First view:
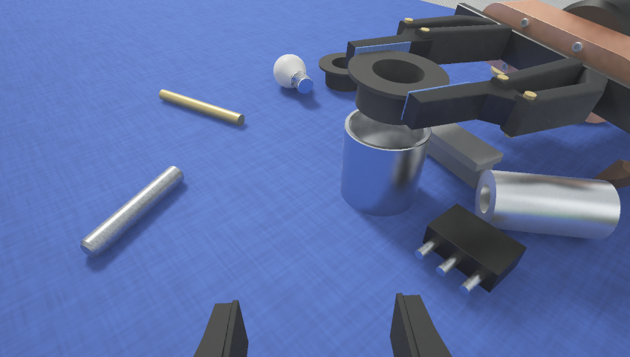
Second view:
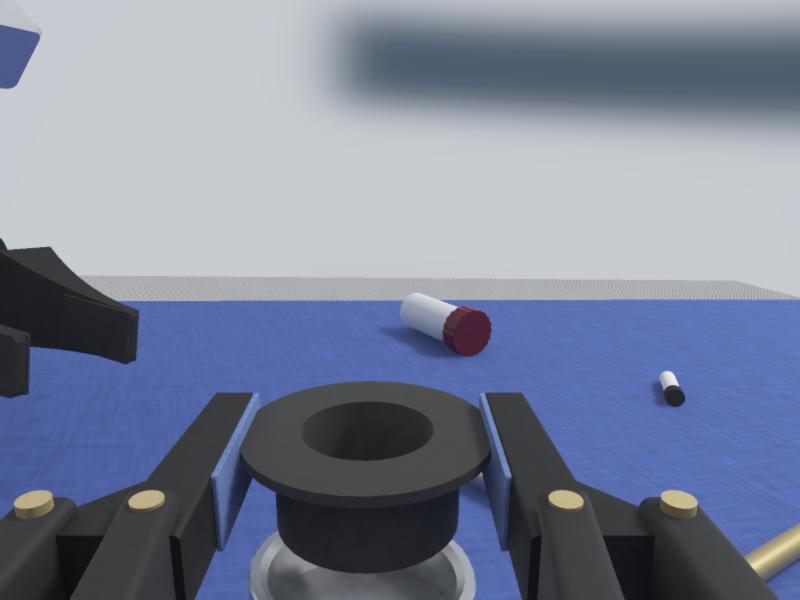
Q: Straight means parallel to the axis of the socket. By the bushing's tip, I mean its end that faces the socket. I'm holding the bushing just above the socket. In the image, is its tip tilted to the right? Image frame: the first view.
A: No
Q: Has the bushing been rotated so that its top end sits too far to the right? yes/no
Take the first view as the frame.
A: yes
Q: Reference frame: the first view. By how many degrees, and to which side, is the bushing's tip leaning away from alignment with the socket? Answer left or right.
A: 4 degrees, left
